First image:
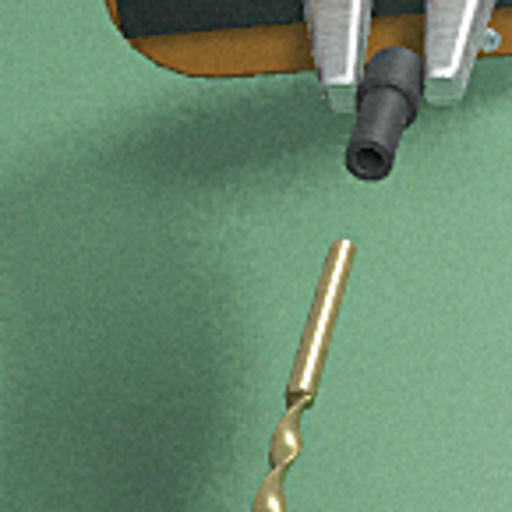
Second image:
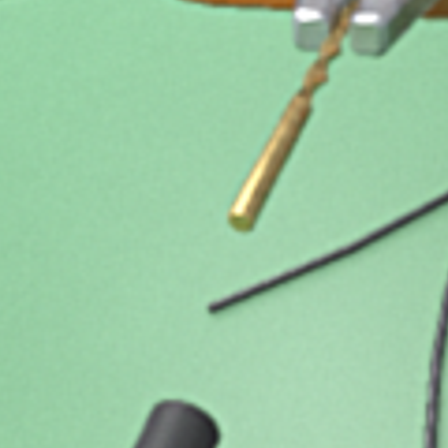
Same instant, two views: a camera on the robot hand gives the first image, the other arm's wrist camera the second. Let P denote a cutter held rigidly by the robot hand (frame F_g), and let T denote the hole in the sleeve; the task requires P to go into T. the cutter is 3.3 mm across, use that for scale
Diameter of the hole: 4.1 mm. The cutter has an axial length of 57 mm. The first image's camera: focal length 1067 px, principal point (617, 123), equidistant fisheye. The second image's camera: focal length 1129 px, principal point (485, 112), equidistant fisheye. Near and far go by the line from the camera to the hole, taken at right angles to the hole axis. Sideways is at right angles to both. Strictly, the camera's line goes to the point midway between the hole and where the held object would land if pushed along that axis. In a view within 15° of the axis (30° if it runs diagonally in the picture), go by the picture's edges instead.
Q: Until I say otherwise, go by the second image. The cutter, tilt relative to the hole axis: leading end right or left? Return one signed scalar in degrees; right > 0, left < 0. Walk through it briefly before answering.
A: Leading end at (240, 222)
50 mm back along its center line: (345, 25)
If it were straight, that would be at (345, 25)
The difference has a component of 0.0 px right
At about 6.74 px/mm, that's 0.0 / 6.74 = 0.0 mm
Its back end leans asin(0.0 / 50) = 0° that way
Answer: 0

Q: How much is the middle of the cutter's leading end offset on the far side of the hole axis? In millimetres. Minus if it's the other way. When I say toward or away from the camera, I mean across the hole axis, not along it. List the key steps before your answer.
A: The second image: leading end at (240, 222), hole at (185, 426)
The first image: leading end at (343, 248), hole at (368, 161)
Let g be the gap along the axis, d the offset away from the second image's camera, and s the offset to the right in the second image
s ≈ -4.1 mm
In the second image it looks 23.0 mm out along the axis: 0.78 g - 0.62 d - 0.01 s = 23.0
In the first image it looks 11.0 mm out along the axis: 0.57 g + 0.54 d + 0.62 s = 11.0
Solving: g = 26.8 mm, d = -3.3 mm
Answer: -3.3
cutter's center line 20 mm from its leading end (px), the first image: (309, 361)
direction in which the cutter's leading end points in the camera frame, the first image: [-0.02, -0.51, 0.86]
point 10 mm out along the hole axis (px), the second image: (216, 357)
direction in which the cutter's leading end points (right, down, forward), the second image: [-0.13, 0.50, -0.86]
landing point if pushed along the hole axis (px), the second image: (155, 387)
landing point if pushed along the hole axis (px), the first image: (378, 132)

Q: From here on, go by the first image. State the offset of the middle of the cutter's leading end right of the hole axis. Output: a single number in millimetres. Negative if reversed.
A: 0.2
